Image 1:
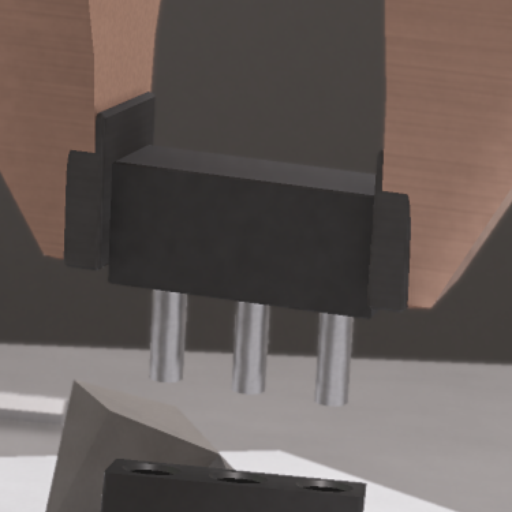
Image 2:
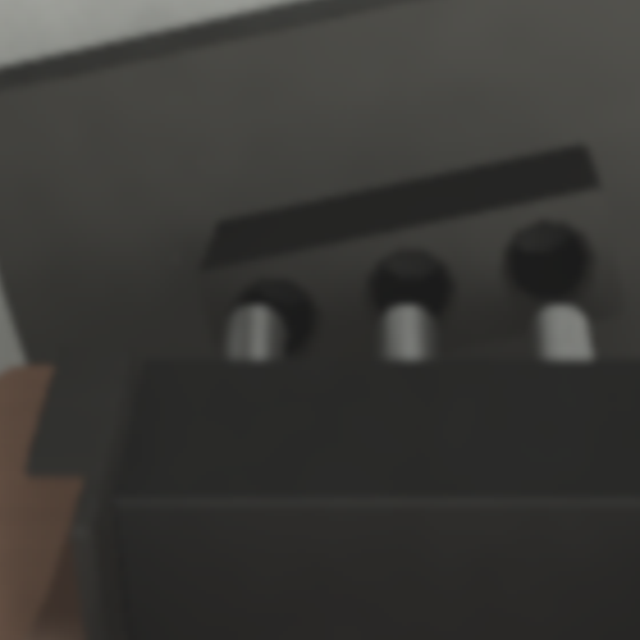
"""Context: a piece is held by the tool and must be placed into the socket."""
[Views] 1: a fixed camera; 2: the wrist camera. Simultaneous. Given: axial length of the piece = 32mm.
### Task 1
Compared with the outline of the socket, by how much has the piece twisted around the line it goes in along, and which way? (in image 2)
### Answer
Clockwise, 12°.
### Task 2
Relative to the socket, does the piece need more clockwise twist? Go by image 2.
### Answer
No.
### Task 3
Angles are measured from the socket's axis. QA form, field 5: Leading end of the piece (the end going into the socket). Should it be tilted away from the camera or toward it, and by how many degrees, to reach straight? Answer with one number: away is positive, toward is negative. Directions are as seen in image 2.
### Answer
11°
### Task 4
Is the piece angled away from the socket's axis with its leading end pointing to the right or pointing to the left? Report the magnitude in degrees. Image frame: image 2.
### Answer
Left, 1 degree
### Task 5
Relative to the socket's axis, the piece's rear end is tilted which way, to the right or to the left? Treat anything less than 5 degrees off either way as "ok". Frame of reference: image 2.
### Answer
ok
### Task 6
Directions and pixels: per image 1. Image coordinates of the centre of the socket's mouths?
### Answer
[238, 477]
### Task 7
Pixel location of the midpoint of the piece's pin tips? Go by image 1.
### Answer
[248, 389]
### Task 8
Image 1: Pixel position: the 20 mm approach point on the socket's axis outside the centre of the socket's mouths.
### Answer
[252, 336]
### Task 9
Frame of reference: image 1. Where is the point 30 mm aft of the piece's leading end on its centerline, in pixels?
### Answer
[259, 180]
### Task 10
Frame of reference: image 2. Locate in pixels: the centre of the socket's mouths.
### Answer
[410, 294]
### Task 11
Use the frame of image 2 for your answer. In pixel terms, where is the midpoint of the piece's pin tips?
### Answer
[406, 331]
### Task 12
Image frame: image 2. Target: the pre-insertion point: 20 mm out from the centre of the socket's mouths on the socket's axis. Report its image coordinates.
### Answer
[408, 380]
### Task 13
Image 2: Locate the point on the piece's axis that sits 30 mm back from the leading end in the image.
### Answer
[406, 566]
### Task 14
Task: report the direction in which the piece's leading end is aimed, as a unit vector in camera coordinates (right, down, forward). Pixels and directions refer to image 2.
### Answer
[0.00, -0.56, 0.83]
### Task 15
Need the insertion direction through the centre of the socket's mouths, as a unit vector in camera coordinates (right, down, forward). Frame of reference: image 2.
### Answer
[0.01, -0.39, 0.92]
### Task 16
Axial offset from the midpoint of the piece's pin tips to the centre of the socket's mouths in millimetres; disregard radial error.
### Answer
12.4 mm
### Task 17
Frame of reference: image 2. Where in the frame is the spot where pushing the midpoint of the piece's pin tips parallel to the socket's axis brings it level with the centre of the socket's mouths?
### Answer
[408, 281]
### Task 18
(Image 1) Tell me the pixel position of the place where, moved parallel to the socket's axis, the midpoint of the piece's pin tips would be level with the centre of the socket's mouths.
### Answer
[239, 476]
